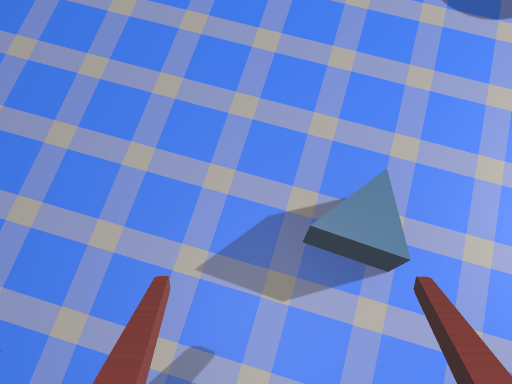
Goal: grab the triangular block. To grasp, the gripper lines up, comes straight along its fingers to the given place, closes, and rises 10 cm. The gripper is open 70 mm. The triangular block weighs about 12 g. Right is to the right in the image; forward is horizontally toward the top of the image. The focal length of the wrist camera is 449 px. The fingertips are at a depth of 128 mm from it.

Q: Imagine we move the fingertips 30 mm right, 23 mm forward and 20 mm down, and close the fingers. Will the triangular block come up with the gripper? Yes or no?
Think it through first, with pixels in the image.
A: Open fingertips: (270, 221) and (473, 221)
Their height above the table: 22 mm
Way in: clear.
The fingers overlap it by 9 mm from their tips.
Width at the pads: 31 mm
Once gripped, the pads press on it about 5° from head-on.
Weight: about 12 g
Center of mass: (360, 226)
The pads can hold that.
Answer: Yes
